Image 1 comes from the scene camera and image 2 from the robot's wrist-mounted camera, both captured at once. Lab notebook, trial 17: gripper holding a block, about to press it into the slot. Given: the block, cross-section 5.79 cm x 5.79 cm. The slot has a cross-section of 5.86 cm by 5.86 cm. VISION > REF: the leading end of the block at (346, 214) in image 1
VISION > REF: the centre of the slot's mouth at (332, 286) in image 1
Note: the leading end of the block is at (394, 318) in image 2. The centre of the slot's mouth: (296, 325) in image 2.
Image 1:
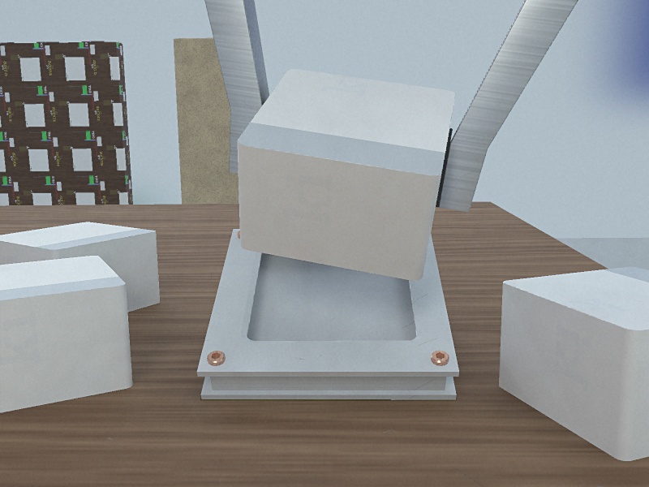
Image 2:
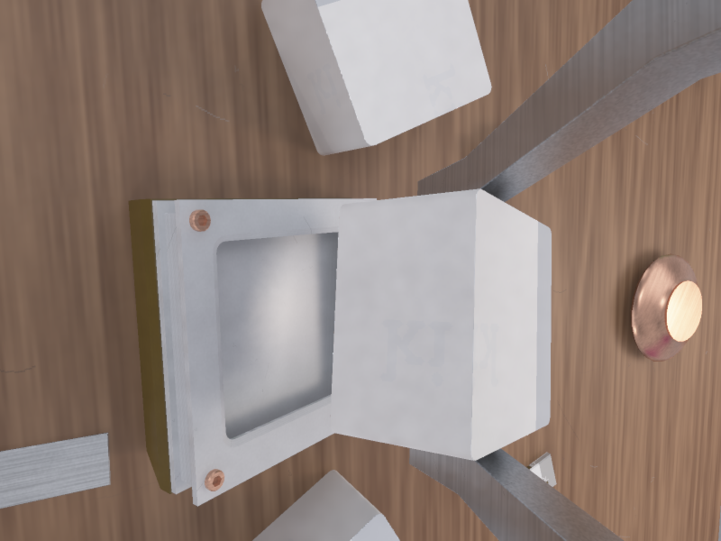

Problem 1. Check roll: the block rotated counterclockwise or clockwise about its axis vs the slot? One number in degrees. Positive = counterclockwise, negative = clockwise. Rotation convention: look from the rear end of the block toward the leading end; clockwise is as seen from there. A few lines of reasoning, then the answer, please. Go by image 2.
Across its leading end, its midline runs from (391, 419) to (398, 221)
Matched to the slot, that would run from (401, 414) to (387, 219)
So it's rolled about 12° clockwise
Answer: -12

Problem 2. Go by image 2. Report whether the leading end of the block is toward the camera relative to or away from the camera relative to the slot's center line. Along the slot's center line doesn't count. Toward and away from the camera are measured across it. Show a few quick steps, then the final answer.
Image 2: leading end at (394, 318), slot at (296, 325)
Image 1: leading end at (346, 214), slot at (332, 286)
Let g be the gap along the axis, d the offset away from image 2's camera, and s the offset downward in image 2
s ≈ -6.9 mm
In image 2 it looks 27.8 mm out along the axis: 0.72 g + 0.69 d + 0.02 s = 27.8
In image 1 it looks 24.3 mm out along the axis: 0.8 g - 0.58 d + 0.18 s = 24.3
Solving: g = 34.9 mm, d = 4.1 mm
Answer: away

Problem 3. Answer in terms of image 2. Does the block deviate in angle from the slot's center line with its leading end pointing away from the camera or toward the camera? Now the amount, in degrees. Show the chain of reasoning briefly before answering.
If it were straight, the block would be seen about 57° from end-on
It's seen about 59° from end-on
Its rear end leans 59 - 57 = 2° away from the camera, so its leading end points toward the camera
Answer: 2 degrees toward

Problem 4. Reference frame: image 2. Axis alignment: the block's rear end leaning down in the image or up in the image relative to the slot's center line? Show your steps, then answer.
Leading end at (394, 318)
30 mm back along its center line: (493, 322)
If it were straight, that would be at (490, 332)
The difference has a component of 10.0 px up in the image
At about 3.85 px/mm, that's 10.0 / 3.85 = 2.6 mm
Its rear end leans asin(2.6 / 30) = 5° that way, so its leading end points down in the image
Answer: up

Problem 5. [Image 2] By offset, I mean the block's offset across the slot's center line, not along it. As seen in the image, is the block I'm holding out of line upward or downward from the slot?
upward

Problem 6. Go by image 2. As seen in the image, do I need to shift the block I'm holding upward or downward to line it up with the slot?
downward
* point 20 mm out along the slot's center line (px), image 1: (331, 241)
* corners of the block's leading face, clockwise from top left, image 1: (287, 160), (439, 185), (421, 282), (237, 248)
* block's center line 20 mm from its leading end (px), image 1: (351, 163)
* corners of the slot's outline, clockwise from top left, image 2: (218, 242), (351, 231), (354, 387), (228, 443)
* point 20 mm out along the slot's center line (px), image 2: (343, 333)
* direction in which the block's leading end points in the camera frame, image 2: [-0.82, 0.02, 0.57]
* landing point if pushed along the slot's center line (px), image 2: (308, 306)
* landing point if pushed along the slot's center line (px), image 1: (347, 295)

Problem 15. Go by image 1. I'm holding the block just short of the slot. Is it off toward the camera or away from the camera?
It's off toward the camera.

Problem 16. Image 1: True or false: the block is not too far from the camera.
True

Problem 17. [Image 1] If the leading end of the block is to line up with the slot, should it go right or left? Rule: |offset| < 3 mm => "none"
left
